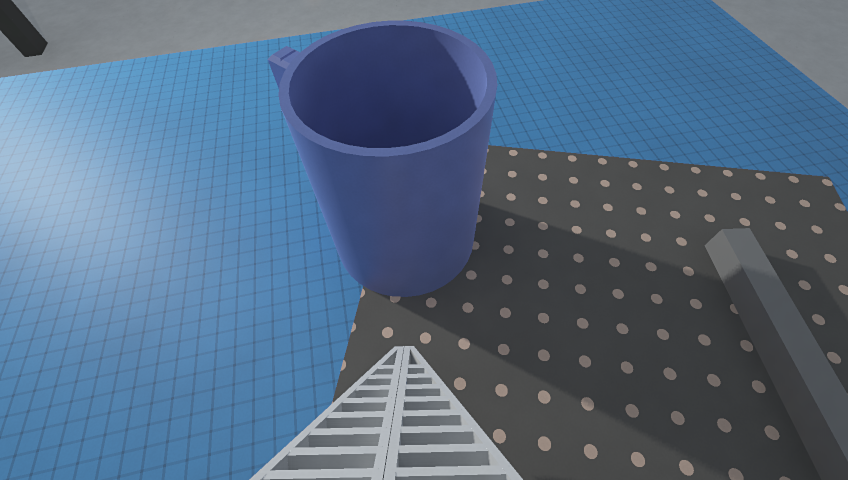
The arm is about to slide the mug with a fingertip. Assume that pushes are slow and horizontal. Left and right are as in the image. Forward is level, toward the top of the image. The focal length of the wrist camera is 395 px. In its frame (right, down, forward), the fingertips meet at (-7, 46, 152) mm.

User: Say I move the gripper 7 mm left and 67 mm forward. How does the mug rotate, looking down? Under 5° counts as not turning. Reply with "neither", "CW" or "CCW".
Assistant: neither

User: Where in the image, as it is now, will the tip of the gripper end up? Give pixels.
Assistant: (394, 219)

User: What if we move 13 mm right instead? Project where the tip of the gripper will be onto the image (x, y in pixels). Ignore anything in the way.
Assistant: (439, 359)

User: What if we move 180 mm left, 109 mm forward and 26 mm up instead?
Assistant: (40, 123)

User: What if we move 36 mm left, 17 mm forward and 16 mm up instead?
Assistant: (308, 304)

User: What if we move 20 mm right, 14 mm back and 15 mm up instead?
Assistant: (459, 389)
